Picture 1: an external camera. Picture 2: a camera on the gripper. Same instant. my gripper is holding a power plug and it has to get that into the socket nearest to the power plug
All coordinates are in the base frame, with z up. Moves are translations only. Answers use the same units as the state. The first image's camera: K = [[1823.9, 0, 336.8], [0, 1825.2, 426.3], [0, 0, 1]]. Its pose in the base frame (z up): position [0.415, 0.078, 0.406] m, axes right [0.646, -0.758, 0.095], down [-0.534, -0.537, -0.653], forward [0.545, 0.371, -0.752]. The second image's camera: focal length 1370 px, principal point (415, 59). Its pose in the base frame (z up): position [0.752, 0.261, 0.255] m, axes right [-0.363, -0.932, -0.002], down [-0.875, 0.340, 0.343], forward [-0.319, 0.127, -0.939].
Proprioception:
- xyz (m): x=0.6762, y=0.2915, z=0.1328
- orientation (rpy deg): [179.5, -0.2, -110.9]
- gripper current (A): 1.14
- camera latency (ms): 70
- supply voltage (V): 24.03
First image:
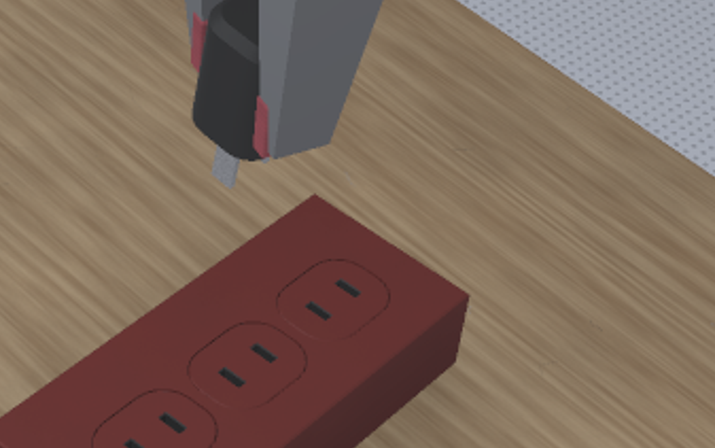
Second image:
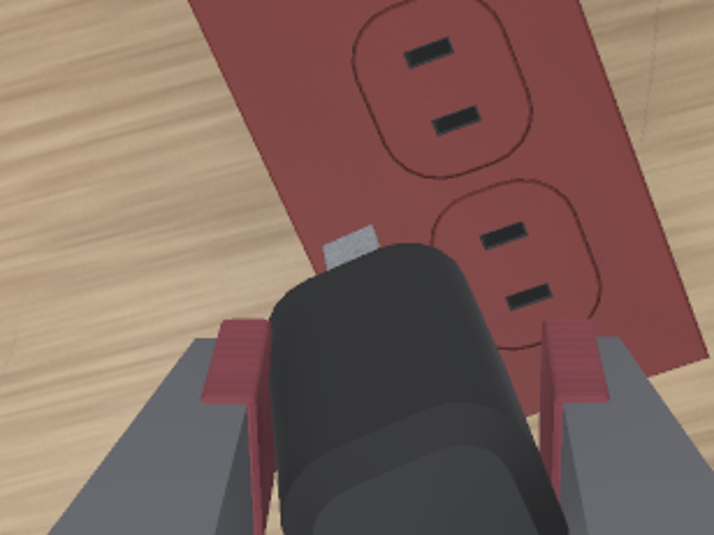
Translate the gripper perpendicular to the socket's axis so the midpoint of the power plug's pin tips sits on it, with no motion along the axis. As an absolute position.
x=0.6738, y=0.2819, z=0.1328
